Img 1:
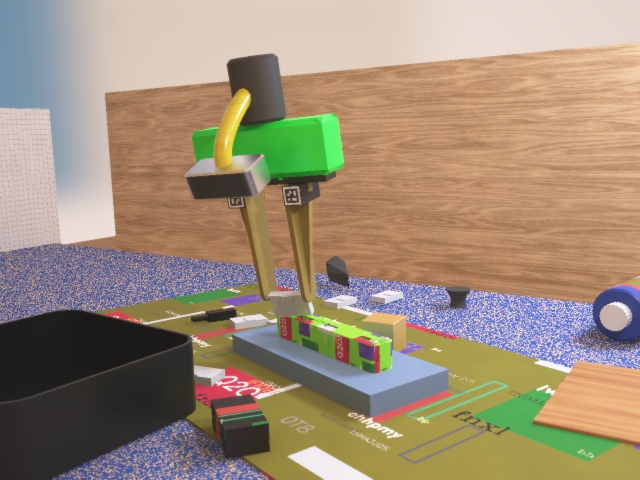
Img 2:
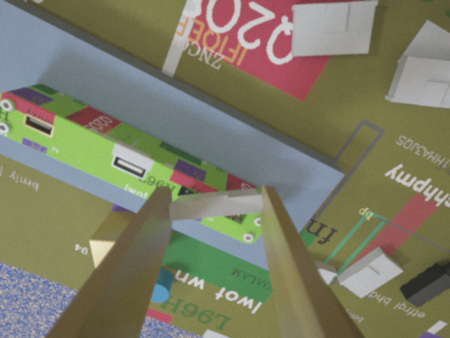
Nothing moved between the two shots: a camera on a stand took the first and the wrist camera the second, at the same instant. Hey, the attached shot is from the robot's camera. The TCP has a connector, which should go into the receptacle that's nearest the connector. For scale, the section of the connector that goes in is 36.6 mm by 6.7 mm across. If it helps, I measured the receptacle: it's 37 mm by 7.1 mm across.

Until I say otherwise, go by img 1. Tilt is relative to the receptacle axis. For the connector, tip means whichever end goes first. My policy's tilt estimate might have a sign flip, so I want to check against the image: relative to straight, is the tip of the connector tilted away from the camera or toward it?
The tip is tilted away from the camera.
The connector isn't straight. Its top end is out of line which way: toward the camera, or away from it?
toward
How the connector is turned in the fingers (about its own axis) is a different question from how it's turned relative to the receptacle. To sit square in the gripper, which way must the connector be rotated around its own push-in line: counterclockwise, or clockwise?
It must be rotated clockwise, by 6 degrees.
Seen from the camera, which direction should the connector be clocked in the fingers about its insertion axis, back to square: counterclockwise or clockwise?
clockwise
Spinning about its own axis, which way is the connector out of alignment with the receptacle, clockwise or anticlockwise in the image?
It's out anticlockwise.
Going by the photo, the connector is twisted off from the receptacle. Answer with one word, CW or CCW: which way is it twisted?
CCW
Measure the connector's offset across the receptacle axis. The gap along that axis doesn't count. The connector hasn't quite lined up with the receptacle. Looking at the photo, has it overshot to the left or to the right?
It has overshot to the left.
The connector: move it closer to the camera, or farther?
Farther
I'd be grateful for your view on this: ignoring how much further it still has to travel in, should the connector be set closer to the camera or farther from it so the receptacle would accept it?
farther
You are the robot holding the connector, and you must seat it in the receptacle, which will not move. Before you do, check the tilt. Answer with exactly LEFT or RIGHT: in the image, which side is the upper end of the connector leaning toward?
LEFT
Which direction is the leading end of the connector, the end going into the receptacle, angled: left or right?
right
